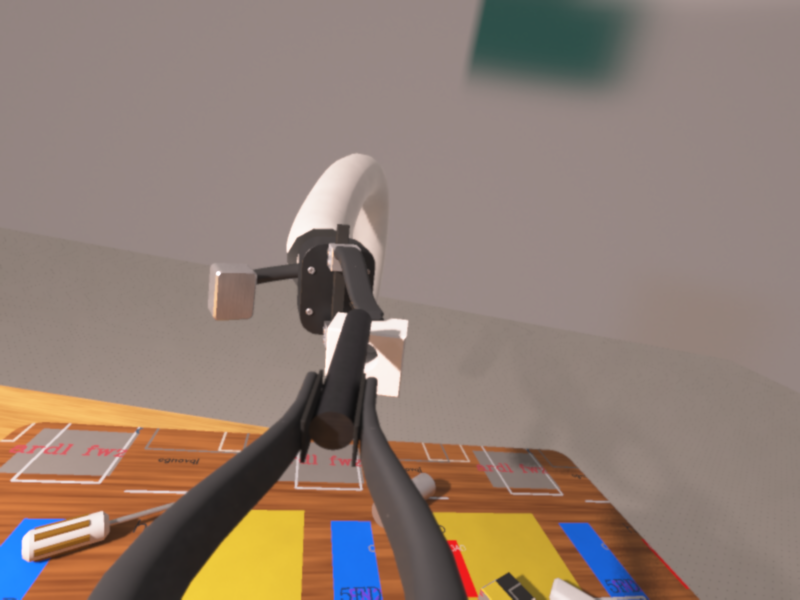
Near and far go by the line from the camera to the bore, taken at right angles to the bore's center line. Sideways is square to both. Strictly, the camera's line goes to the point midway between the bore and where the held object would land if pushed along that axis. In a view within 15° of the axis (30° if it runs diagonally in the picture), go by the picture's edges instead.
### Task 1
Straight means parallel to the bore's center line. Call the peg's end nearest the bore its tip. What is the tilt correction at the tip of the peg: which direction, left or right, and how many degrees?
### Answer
Right, 4.5°

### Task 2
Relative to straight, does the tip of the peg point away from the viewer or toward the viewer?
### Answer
toward

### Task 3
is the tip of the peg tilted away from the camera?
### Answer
no

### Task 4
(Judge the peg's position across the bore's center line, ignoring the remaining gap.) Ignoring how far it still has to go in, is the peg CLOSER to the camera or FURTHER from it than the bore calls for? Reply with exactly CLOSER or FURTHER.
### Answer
CLOSER

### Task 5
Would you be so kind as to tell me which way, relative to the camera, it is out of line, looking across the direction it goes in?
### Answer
Toward the camera

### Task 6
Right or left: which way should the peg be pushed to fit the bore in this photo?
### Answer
It should be pushed to the right.
